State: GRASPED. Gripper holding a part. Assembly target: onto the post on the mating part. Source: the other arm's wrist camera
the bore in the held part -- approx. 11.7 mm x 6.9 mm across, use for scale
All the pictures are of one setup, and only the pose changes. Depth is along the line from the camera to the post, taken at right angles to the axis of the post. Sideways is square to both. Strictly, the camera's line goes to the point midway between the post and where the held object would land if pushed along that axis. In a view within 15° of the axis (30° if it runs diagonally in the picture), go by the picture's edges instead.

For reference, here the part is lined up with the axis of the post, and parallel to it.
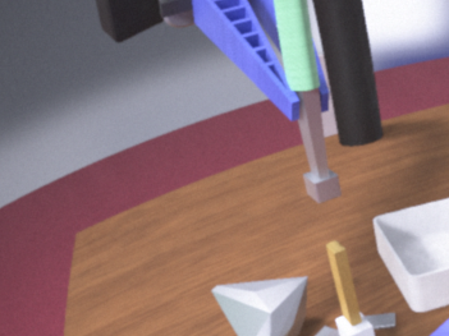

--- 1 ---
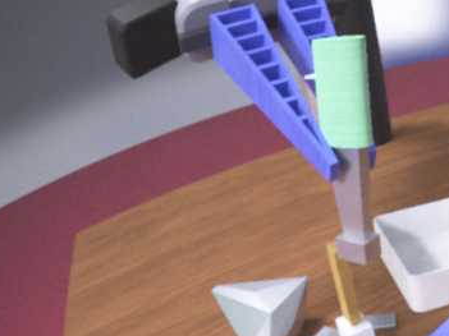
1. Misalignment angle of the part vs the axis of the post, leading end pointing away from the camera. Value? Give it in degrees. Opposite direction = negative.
-1
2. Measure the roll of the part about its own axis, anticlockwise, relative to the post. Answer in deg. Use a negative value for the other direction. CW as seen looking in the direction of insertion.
27
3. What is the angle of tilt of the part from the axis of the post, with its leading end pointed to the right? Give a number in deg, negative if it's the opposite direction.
-4
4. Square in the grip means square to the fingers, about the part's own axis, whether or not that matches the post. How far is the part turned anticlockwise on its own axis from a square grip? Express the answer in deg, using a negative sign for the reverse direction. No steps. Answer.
27
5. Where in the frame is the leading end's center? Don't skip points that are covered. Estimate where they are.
(359, 256)
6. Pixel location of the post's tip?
(335, 244)

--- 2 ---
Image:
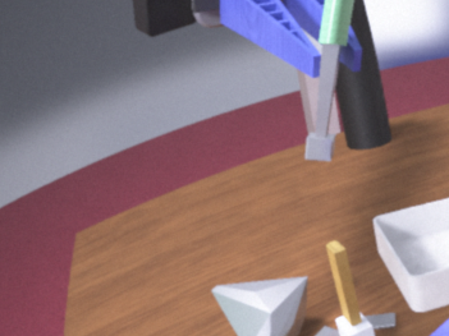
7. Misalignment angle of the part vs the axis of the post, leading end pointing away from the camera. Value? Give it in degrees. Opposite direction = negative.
-6
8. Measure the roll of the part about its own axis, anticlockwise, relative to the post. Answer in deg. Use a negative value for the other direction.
-26
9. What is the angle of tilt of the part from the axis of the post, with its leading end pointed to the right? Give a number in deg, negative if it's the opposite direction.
-16
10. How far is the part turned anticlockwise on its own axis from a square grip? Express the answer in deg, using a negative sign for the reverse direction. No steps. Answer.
-25
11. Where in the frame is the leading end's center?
(319, 157)
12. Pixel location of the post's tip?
(335, 244)

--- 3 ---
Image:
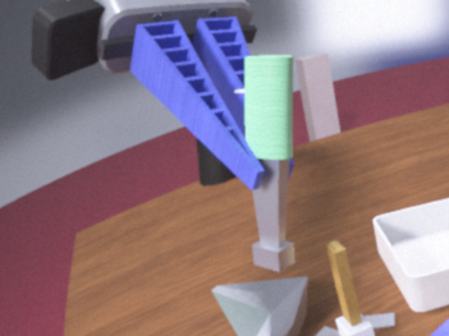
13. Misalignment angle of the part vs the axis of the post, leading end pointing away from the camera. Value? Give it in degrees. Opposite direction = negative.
-3
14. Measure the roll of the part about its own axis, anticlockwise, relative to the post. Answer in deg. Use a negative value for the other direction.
34
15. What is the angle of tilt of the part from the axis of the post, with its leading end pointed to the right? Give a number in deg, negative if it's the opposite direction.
-11
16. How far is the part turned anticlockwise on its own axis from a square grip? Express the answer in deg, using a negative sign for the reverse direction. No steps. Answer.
18
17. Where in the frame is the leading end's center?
(274, 263)
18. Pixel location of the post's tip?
(335, 244)

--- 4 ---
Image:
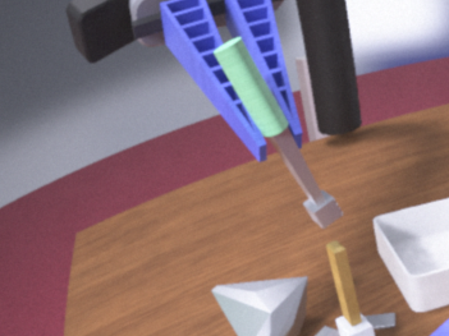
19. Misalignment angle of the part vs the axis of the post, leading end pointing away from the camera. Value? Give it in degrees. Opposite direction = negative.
4
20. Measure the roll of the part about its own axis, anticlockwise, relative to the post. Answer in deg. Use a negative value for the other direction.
1
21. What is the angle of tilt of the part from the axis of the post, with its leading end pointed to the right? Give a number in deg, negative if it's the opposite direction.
17
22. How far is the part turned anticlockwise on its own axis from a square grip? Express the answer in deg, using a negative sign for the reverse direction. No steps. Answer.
-1
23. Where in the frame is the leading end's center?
(327, 216)
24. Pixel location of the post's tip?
(335, 244)

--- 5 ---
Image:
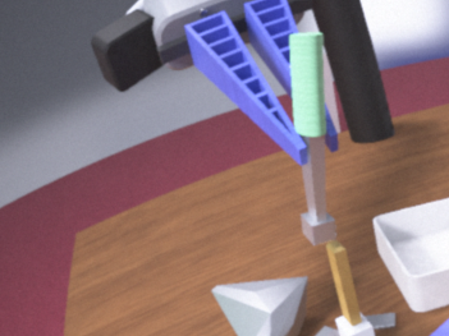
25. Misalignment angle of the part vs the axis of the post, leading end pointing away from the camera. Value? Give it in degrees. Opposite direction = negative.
-1
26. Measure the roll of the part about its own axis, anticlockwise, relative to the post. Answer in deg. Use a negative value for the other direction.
0
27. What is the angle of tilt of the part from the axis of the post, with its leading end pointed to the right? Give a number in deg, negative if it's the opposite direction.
-7
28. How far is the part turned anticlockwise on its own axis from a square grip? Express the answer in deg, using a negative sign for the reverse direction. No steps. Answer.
0
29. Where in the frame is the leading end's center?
(319, 236)
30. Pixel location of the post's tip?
(335, 244)

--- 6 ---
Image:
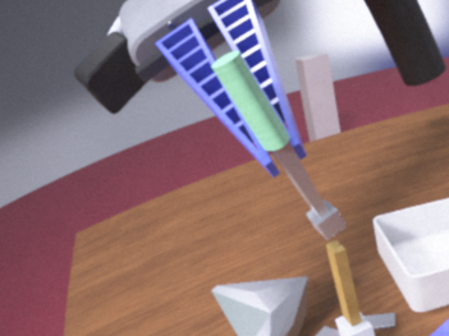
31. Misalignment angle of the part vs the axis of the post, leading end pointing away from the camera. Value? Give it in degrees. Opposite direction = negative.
5
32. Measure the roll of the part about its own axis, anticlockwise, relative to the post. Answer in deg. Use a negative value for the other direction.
0
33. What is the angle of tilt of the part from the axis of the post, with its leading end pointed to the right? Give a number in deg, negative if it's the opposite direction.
18
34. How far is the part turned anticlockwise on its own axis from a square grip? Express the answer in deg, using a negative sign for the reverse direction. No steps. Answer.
8
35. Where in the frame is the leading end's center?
(331, 227)
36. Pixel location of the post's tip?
(335, 244)
